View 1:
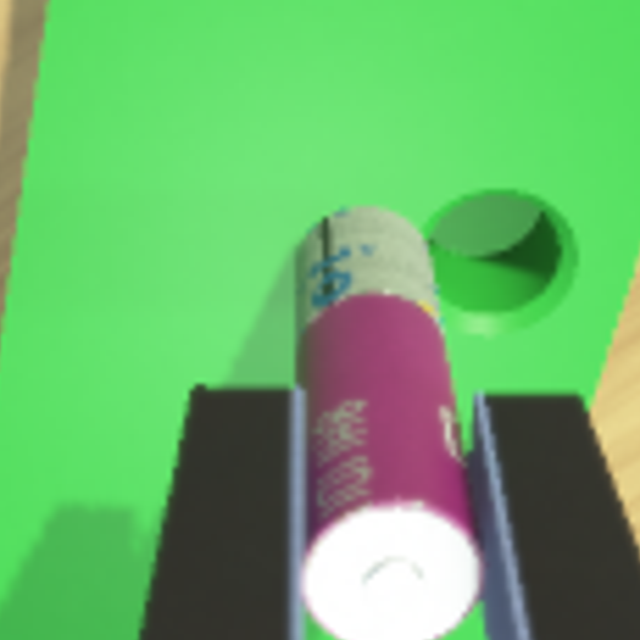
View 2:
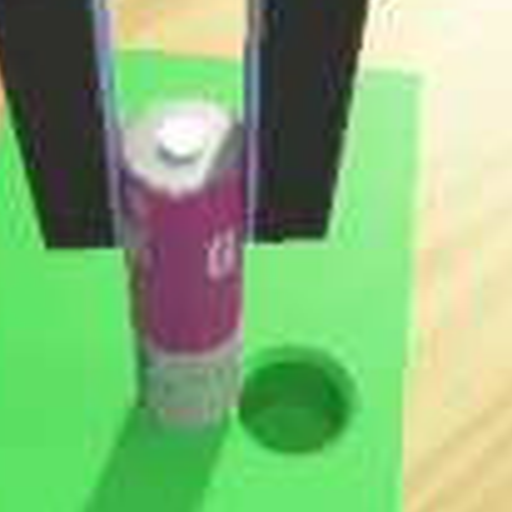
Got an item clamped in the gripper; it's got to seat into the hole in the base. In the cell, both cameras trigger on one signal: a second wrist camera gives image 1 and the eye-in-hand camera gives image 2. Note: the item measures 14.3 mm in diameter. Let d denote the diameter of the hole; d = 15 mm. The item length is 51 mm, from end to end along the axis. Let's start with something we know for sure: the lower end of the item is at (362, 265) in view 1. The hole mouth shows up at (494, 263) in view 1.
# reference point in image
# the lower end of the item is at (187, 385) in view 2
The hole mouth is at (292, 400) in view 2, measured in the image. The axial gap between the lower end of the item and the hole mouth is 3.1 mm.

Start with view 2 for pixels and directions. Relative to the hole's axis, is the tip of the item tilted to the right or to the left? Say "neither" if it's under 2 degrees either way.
neither
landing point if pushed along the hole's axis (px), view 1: (361, 250)
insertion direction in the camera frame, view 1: [-0.07, -0.42, 0.90]
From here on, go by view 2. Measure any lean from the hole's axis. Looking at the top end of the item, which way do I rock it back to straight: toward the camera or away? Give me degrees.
Toward the camera, 2°
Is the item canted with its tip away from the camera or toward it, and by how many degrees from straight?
Tip toward the camera, 2°
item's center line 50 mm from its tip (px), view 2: (182, 142)
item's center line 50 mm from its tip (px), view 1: (393, 580)
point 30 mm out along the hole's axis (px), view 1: (534, 433)
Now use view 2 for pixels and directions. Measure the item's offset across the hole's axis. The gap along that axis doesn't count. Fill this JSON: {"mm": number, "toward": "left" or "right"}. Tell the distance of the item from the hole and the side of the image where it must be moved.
{"mm": 14.4, "toward": "right"}
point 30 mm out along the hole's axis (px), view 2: (305, 280)
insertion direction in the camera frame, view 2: [0.02, 0.52, 0.85]
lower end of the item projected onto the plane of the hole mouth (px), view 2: (187, 396)
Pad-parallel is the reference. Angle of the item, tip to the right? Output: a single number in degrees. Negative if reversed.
-1
